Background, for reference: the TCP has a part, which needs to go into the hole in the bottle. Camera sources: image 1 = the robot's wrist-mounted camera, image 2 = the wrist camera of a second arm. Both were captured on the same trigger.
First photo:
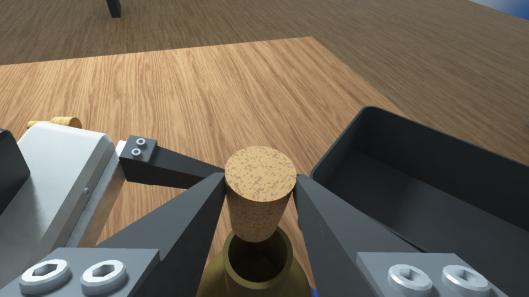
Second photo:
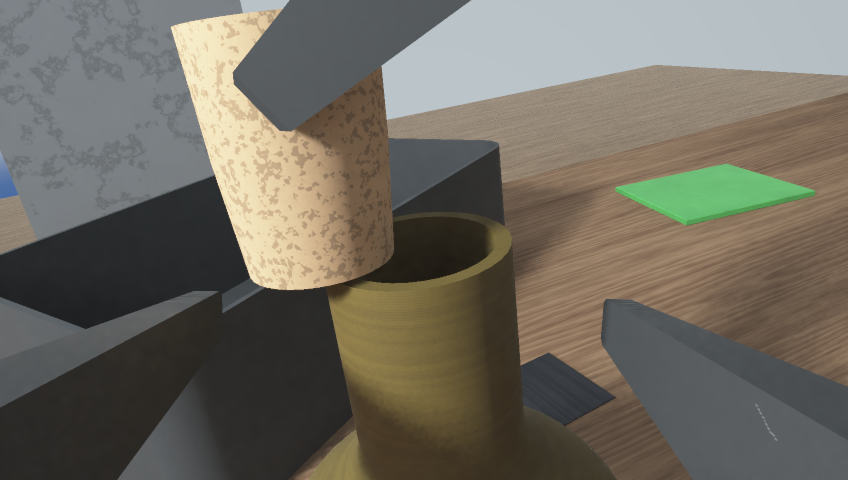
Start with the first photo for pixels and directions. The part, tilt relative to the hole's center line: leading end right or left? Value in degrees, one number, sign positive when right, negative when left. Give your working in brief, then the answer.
Leading end at (253, 219)
30 mm back along its center line: (258, 188)
If it were straight, that would be at (255, 188)
The difference has a component of 3.1 px right
At about 2.0 px/mm, that's 3.1 / 2.0 = 1.6 mm
Its rear end leans asin(1.6 / 30) = 3° that way, so its leading end points left
So: -3

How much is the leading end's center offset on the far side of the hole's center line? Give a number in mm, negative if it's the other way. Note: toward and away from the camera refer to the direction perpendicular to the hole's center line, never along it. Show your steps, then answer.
The first photo: leading end at (253, 219), hole at (258, 251)
The second photo: leading end at (322, 258), hole at (416, 245)
Let g be the gap along the axis, d the offset away from the first photo's camera, and s the offset to the right in the first photo
s ≈ -3.5 mm
In the first photo it looks 16.8 mm out along the axis: 0.41 g + 0.91 d + 0.03 s = 16.8
In the second photo it looks 0.0 mm out along the axis: 0.92 g + 0.02 d + 0.39 s = 0.0
Solving: g = 1.1 mm, d = 18.1 mm
So: +18.1
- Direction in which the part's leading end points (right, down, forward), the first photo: [-0.11, 0.71, 0.70]
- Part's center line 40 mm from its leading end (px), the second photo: (281, 40)
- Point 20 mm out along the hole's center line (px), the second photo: (402, 147)
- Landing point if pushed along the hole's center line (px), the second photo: (324, 264)
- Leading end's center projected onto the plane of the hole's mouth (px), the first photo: (253, 220)
